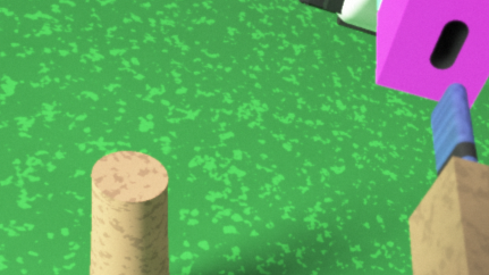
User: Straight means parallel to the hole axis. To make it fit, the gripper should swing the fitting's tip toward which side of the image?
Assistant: Right
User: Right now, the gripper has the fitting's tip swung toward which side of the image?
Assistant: Left
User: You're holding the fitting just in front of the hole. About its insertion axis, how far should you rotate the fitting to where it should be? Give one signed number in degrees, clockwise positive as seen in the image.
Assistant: -4°
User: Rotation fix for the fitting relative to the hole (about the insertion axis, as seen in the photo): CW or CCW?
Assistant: CCW
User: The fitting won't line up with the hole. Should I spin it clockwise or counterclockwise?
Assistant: Spin it 4° counterclockwise.
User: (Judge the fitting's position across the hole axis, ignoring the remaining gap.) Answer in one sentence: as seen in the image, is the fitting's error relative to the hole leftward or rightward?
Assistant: Its error is leftward.
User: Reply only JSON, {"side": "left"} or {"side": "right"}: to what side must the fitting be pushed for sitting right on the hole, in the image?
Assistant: {"side": "right"}
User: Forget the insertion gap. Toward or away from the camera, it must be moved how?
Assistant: Toward the camera
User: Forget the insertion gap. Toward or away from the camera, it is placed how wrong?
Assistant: Too far away from the camera
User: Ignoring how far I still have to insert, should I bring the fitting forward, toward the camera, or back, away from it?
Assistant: I should bring it forward.
